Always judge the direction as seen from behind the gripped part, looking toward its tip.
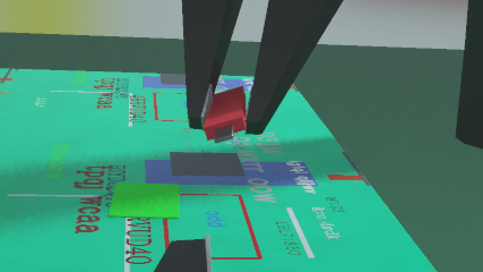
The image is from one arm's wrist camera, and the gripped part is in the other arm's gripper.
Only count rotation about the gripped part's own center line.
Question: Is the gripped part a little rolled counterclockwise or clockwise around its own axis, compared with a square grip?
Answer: Clockwise

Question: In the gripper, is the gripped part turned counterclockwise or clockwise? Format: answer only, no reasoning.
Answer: Clockwise
